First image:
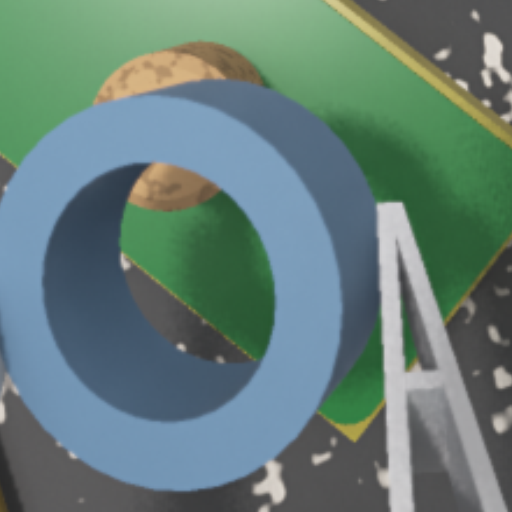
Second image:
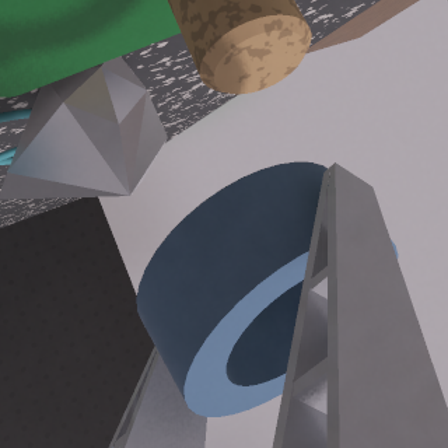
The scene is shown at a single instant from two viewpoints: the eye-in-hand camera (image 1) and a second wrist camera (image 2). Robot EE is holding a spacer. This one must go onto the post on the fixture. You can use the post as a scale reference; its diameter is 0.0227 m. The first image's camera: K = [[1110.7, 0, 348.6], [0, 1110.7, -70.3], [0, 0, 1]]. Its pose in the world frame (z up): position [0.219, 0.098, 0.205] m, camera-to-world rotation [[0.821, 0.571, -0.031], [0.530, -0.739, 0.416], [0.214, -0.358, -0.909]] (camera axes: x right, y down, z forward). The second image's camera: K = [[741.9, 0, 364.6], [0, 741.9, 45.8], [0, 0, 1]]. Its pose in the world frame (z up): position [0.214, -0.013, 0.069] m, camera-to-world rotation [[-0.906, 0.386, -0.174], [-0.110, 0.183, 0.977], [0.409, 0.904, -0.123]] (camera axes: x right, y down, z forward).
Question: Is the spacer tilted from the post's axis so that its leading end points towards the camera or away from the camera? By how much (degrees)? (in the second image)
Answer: 10° away
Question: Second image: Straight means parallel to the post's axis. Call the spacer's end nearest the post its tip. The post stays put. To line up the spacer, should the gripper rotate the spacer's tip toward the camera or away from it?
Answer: Rotate the tip 10° toward the camera.
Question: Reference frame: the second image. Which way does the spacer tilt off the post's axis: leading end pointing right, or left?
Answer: Left
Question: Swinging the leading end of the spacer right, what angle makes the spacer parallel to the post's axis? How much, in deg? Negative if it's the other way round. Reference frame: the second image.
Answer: 11
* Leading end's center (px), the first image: (221, 249)
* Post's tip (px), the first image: (164, 133)
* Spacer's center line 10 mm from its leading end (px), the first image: (182, 274)
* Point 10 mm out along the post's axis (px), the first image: (149, 143)
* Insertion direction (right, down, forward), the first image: [0.03, 0.05, 1.00]
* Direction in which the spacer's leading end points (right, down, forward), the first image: [0.29, 0.02, 0.96]
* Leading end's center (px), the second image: (246, 250)
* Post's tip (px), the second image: (260, 63)
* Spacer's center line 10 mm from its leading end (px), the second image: (278, 295)
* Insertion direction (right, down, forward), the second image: [-0.44, -0.75, 0.50]
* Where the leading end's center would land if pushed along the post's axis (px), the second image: (184, 98)
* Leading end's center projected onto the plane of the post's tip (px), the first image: (254, 195)
